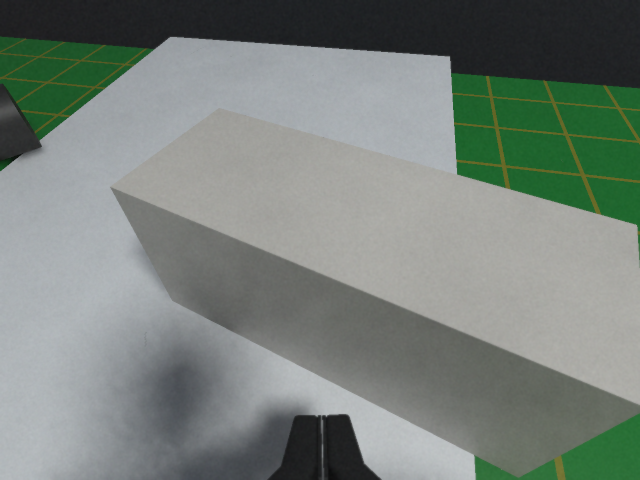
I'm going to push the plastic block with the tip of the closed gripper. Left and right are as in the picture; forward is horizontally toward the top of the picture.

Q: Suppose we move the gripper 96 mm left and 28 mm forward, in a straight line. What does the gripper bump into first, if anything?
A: Nothing

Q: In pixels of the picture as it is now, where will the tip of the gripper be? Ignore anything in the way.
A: (12, 337)

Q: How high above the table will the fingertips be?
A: 31 mm

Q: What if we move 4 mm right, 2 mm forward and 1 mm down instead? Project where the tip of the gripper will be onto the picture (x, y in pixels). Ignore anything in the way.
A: (338, 426)

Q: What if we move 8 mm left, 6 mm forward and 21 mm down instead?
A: (297, 432)

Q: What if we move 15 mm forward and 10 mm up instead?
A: (321, 360)

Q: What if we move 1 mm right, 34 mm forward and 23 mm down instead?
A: (325, 350)

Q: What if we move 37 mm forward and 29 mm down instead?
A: (322, 351)

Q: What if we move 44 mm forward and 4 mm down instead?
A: (321, 298)
